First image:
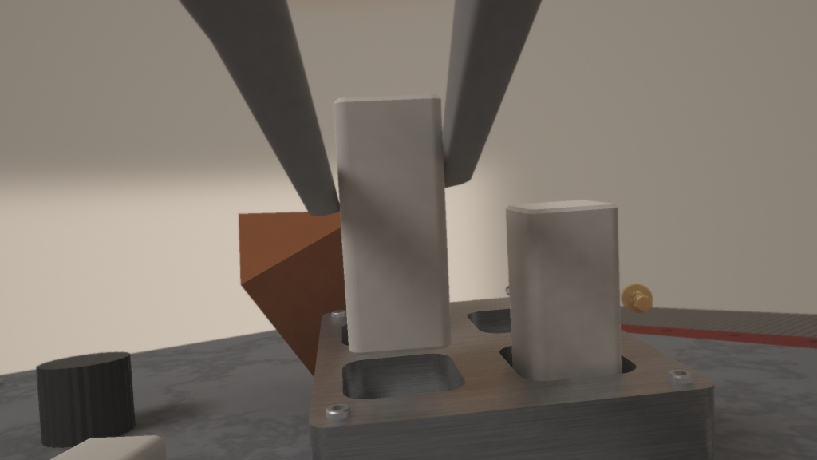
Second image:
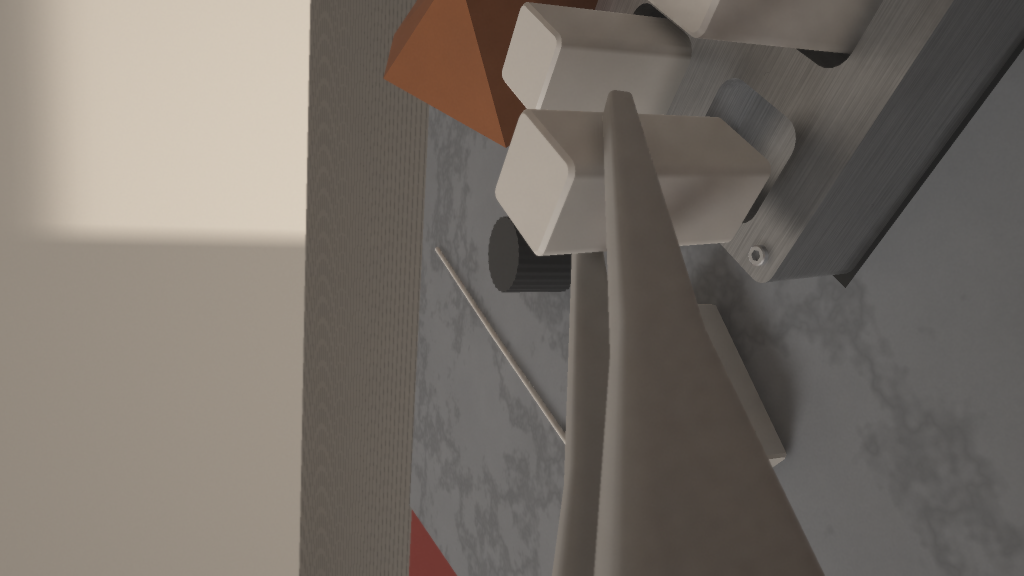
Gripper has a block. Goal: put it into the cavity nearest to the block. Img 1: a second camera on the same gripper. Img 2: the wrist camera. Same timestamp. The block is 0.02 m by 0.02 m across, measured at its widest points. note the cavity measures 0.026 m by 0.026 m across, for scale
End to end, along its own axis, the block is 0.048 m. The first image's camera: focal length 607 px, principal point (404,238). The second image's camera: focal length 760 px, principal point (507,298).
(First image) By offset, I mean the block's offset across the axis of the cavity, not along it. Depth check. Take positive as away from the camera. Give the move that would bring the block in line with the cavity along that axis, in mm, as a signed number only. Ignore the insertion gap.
+9.4
